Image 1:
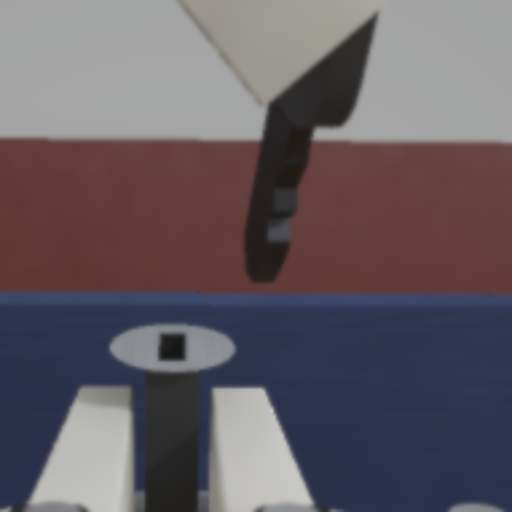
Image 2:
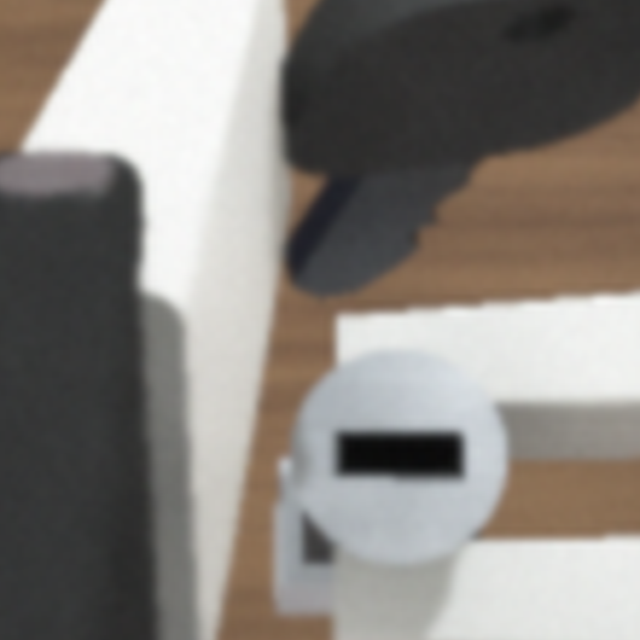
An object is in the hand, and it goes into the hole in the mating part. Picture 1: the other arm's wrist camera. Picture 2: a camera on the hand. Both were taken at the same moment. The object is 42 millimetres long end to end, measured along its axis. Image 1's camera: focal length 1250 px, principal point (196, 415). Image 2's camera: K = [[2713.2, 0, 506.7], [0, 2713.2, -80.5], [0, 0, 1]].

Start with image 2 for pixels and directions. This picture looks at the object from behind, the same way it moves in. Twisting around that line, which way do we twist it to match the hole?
Clockwise.
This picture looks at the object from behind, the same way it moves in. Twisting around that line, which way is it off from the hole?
Counterclockwise.
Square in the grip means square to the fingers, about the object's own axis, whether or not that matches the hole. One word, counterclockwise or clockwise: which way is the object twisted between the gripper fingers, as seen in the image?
counterclockwise
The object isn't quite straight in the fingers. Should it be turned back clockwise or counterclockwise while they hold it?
It should be turned back clockwise, 16.3 degrees.
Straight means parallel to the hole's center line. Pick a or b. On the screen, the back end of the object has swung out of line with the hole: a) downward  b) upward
b
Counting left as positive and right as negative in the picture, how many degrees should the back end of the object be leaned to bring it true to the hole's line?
12.9°
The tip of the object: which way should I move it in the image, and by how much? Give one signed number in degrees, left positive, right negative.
-12.9°
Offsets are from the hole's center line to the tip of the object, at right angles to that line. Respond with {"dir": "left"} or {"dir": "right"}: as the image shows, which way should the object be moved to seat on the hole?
{"dir": "right"}
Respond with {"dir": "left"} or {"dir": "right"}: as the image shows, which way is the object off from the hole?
{"dir": "left"}
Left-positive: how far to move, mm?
-4.7 mm
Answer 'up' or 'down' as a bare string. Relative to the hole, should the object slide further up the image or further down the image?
down
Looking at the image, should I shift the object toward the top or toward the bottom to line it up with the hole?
Shift it toward the bottom of the image.
